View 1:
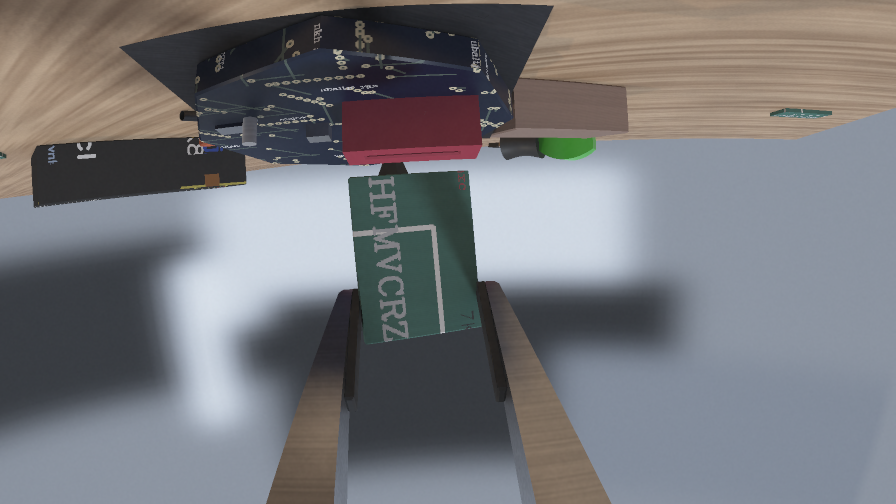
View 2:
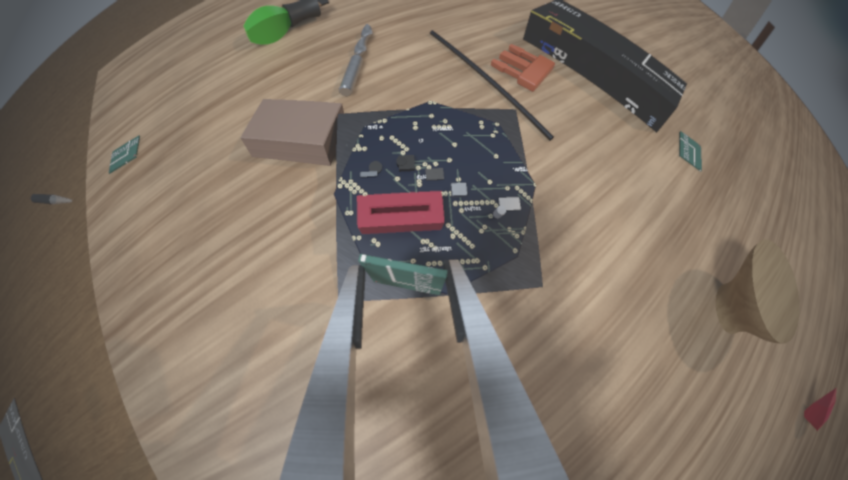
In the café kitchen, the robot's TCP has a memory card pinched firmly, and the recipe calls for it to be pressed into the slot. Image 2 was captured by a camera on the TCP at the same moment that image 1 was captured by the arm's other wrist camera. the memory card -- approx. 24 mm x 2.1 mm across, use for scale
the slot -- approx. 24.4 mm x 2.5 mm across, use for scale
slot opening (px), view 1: [412, 155]
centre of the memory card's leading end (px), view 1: [409, 173]
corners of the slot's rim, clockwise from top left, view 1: [366, 156], [458, 151], [458, 154], [367, 158]
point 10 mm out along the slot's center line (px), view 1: [414, 191]
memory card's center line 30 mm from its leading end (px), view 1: [423, 325]
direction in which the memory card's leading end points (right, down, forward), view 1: [-0.09, -0.99, -0.06]
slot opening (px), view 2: [400, 208]
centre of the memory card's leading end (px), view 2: [407, 286]
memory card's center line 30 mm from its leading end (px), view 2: [402, 267]
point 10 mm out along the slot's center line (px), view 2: [399, 201]
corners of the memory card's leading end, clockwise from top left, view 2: [375, 276], [440, 289], [439, 295], [374, 282]
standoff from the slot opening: 12.8 mm
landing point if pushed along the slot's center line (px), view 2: [406, 287]
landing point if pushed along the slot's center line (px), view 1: [406, 112]

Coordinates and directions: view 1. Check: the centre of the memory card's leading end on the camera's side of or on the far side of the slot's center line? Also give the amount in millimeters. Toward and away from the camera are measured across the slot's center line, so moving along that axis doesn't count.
camera's side, 32.3 mm

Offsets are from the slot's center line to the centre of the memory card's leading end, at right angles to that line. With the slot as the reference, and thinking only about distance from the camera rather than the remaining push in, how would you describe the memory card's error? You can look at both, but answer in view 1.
Closer to the camera than the target

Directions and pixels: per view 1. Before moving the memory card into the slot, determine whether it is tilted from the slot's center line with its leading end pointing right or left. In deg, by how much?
left, 2.0 degrees

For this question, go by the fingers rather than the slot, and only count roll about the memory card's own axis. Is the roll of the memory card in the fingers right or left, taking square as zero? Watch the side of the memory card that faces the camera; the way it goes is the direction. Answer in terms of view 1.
right

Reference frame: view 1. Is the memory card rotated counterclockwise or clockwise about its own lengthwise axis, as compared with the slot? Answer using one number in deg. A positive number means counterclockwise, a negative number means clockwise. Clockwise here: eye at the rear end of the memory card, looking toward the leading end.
-15.0

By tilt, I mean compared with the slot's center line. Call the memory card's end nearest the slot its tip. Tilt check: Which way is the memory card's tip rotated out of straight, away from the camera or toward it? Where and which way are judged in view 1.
The tip is rotated 7.2° toward the camera.

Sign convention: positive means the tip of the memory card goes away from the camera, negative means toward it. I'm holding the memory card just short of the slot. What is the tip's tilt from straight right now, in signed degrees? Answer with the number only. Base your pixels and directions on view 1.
-7.2

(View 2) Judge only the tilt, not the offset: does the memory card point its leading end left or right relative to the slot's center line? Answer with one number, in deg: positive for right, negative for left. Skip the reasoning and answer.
2.4

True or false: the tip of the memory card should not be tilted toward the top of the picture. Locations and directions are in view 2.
False
